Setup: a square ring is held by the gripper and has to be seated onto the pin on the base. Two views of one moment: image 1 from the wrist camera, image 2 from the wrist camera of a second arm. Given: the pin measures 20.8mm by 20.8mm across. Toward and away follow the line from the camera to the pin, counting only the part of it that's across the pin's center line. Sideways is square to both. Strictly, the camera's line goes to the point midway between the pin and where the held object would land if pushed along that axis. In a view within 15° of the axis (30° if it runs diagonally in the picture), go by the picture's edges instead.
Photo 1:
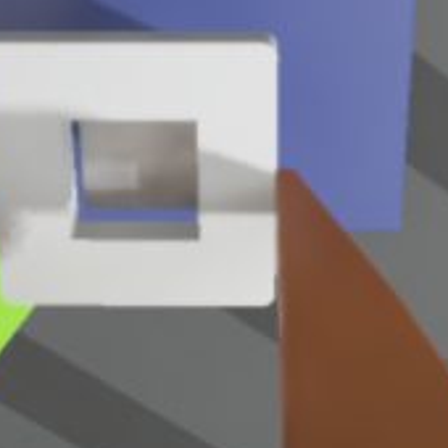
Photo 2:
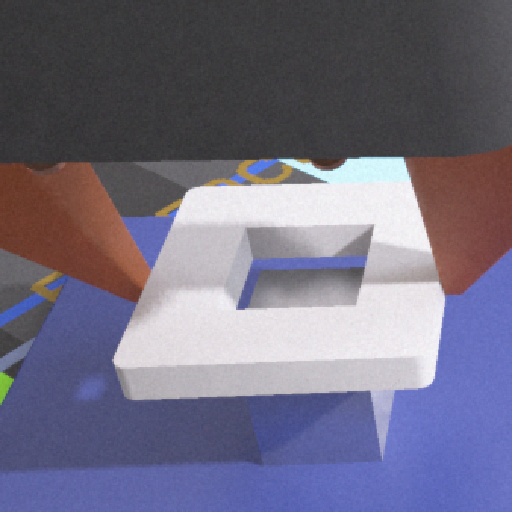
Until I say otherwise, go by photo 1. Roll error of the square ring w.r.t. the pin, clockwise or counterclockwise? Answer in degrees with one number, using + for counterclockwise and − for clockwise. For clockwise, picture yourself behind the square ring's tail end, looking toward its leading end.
0
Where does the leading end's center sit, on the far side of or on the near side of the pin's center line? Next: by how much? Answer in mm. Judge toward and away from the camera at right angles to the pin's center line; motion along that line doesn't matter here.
Far side, 0.6 mm
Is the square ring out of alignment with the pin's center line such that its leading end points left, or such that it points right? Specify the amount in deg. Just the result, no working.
0 degrees
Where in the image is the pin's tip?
(140, 155)
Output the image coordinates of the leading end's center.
(137, 164)
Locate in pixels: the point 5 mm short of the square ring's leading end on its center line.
(133, 176)
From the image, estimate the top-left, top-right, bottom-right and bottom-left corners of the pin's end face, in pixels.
(77, 100), (198, 100), (200, 208), (85, 208)
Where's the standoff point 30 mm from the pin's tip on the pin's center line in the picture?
(115, 238)
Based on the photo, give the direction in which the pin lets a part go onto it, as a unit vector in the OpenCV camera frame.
[0.00, -0.34, 0.94]
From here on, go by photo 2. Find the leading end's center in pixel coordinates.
(305, 297)
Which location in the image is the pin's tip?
(309, 306)
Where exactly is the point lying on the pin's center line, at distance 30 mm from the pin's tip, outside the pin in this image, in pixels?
(282, 164)
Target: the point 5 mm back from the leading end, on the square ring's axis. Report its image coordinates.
(301, 274)
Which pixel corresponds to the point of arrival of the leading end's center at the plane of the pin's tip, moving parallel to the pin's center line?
(307, 308)
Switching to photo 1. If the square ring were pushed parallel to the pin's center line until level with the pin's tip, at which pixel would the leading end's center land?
(139, 158)
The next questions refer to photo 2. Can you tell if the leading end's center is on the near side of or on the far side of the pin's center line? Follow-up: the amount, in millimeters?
Near side, 0.4 mm
